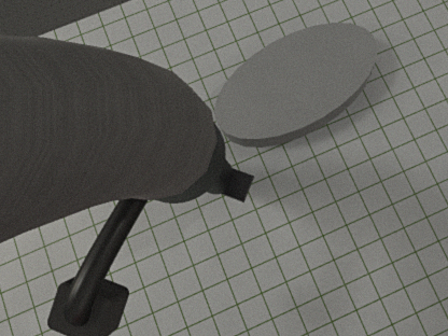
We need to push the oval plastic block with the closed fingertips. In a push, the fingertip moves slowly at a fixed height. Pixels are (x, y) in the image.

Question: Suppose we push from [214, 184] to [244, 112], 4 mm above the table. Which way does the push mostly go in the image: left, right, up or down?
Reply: up

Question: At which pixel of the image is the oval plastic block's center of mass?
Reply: [297, 85]

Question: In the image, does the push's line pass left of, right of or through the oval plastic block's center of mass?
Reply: Left of it

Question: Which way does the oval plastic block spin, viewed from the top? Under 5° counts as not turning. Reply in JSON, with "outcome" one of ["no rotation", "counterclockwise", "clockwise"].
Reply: {"outcome": "clockwise"}
